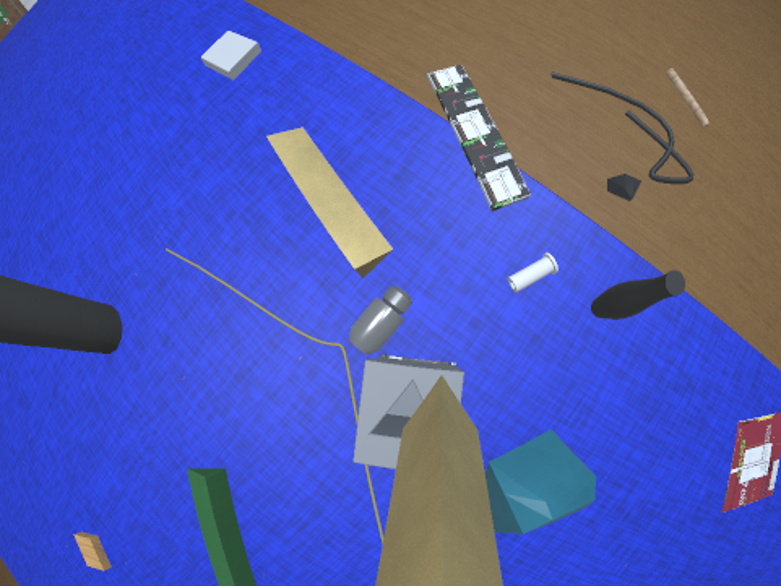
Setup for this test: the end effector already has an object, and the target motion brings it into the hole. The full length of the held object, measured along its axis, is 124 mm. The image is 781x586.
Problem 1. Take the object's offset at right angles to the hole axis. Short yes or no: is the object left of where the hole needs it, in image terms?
No
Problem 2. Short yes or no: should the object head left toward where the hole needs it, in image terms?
Yes
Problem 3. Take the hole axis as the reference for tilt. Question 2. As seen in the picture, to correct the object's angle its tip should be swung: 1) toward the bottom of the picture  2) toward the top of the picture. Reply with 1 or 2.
1
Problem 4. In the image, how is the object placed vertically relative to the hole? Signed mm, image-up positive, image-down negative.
+6.2 mm
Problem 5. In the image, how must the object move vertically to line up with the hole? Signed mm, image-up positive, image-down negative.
-6.2 mm
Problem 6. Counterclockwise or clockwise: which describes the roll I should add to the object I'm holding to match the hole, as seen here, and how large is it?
Clockwise, 5°.
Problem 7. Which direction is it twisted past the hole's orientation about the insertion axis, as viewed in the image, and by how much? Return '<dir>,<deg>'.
counterclockwise,5
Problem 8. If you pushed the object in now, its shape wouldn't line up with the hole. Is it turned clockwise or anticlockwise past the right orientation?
It's turned anticlockwise past it.
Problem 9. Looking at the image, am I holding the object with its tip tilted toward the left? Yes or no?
No
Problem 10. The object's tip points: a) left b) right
b
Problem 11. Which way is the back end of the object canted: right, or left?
It's canted left.
